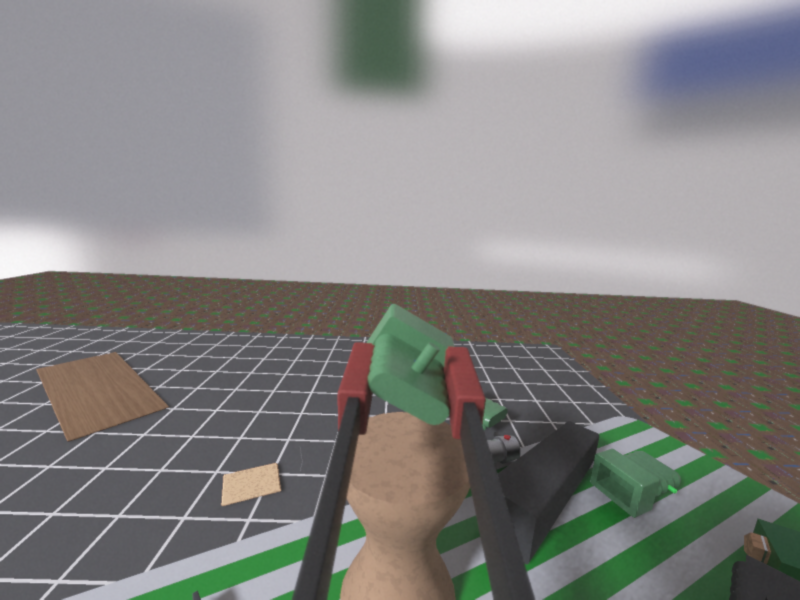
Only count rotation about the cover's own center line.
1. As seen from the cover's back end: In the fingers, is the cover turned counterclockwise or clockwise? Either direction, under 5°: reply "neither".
Clockwise
